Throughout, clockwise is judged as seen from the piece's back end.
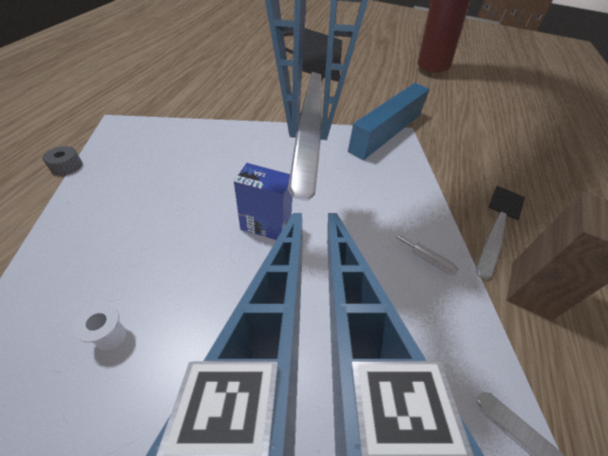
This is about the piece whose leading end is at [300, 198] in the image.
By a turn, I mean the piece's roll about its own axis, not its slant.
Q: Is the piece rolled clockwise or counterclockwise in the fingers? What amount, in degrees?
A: counterclockwise, 14.1°
